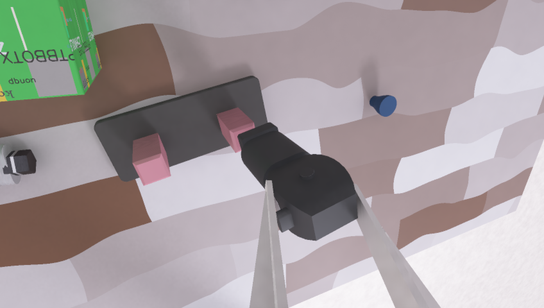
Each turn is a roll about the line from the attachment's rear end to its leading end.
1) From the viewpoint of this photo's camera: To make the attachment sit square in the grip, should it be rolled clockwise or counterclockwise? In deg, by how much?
Clockwise, 19.0°

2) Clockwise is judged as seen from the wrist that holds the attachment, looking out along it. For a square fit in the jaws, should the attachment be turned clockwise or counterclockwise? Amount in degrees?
Clockwise, 19.0°
